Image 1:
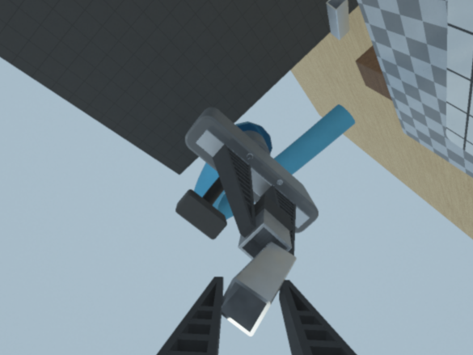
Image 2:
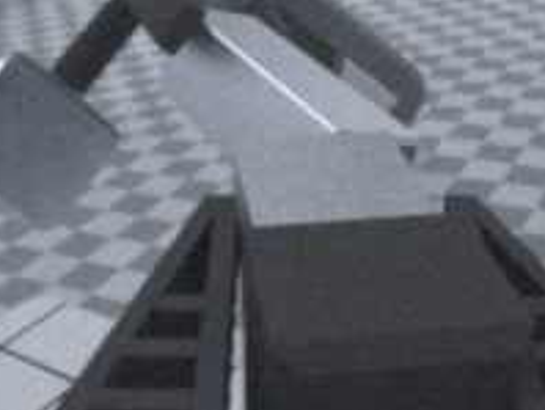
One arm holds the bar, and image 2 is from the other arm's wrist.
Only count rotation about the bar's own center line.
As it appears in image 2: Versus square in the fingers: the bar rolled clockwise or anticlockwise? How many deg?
25° anticlockwise
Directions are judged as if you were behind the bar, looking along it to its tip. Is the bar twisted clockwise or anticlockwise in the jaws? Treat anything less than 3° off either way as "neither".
Clockwise
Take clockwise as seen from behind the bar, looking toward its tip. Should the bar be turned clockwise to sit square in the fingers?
No
